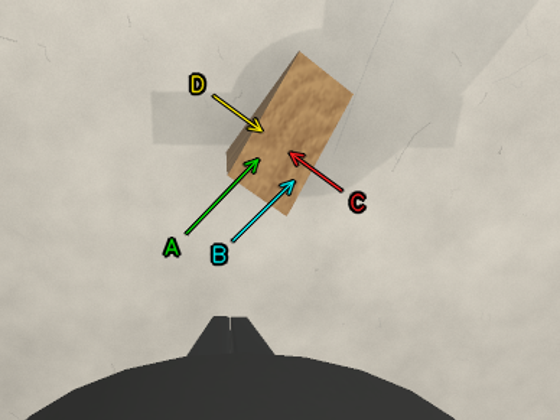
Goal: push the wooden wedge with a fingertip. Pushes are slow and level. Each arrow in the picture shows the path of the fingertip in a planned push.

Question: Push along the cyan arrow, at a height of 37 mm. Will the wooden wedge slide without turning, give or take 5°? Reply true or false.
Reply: false
